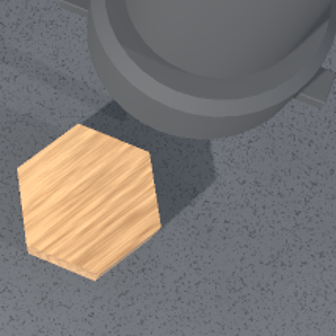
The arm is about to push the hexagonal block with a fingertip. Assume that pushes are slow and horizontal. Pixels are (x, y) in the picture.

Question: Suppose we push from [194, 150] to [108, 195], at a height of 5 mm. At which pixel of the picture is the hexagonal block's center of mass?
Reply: [86, 204]

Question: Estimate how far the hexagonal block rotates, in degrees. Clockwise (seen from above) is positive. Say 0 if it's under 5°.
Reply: 0
